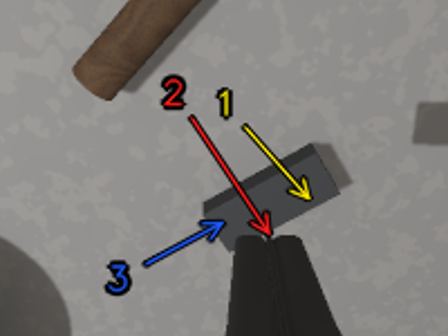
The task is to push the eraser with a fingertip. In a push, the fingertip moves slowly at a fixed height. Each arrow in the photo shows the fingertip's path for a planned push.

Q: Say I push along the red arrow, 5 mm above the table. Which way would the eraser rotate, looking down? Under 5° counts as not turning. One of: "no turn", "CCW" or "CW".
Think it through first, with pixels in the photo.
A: The push goes from (191, 118) to (268, 232).
In the photo, it goes mostly down.
The center of mass is at (269, 198).
The push's line passes left of the center of mass.
Pushing down, left of the center of mass, turns it counterclockwise.
Answer: CCW
